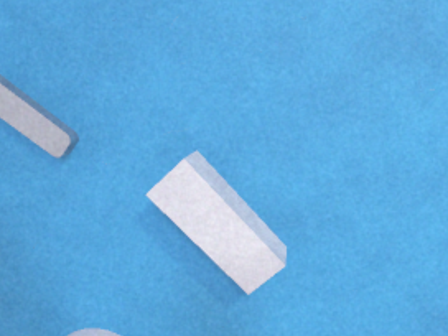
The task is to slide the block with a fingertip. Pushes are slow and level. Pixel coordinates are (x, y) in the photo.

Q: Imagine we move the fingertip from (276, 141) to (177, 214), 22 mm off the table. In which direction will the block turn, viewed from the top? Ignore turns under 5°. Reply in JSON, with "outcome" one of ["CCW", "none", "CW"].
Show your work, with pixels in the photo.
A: In the photo, it goes mostly left.
The center of mass is at (223, 223).
The push's line passes above the center of mass.
Pushing left, above the center of mass, turns it counterclockwise.
Answer: {"outcome": "CCW"}
